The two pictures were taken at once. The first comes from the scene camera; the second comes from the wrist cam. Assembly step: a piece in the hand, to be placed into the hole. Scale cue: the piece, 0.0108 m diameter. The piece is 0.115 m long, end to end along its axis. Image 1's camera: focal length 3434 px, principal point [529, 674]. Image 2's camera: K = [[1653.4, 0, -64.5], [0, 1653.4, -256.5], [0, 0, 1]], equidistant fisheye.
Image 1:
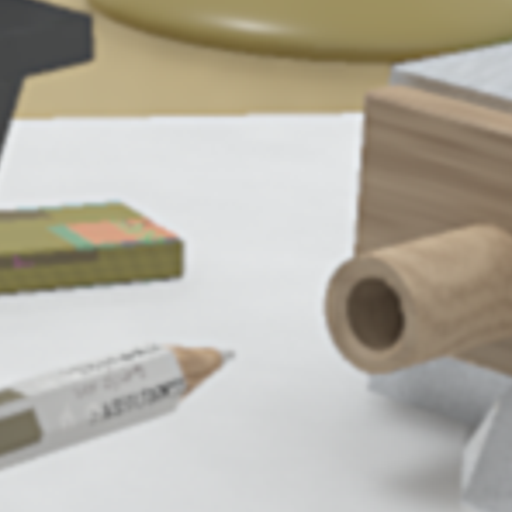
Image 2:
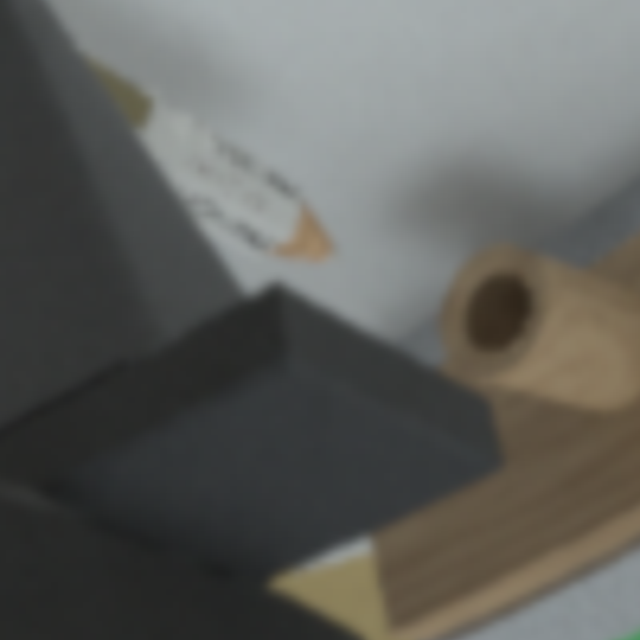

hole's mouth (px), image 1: [370, 315]
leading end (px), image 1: [233, 352]
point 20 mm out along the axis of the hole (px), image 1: [282, 339]
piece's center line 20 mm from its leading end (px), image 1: [126, 387]
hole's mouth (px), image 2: [492, 310]
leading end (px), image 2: [339, 259]
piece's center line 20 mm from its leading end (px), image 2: [234, 195]
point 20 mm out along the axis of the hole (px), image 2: [396, 278]
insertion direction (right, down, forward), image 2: [0.81, 0.42, 0.41]
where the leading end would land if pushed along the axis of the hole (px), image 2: [492, 311]
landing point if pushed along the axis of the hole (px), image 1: [370, 314]
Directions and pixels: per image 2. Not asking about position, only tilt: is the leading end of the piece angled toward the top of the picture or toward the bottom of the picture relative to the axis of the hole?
down
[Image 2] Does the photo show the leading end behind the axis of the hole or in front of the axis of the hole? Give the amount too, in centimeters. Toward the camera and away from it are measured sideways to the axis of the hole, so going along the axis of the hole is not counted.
0.01 cm in front
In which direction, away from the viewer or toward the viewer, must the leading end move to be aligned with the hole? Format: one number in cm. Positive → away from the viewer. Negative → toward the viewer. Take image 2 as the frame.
+0.01
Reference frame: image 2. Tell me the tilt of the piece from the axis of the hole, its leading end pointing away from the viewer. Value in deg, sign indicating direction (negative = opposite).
+1
